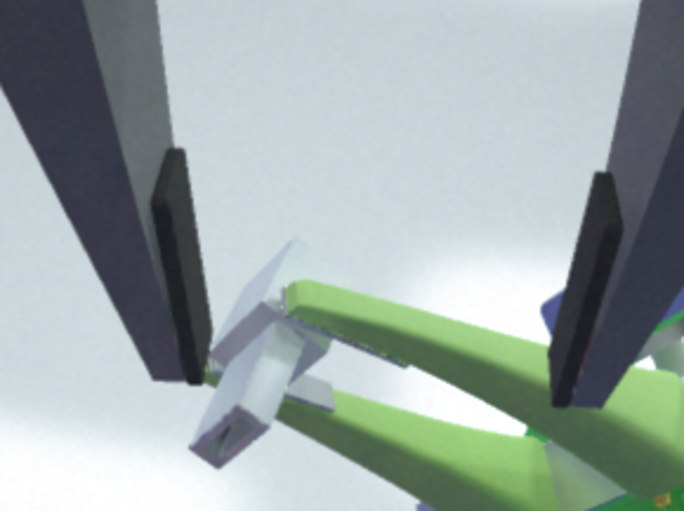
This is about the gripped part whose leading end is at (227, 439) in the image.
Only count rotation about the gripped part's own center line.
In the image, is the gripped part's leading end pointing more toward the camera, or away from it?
Toward

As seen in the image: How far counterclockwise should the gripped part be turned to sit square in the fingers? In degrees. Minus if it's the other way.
-6.2
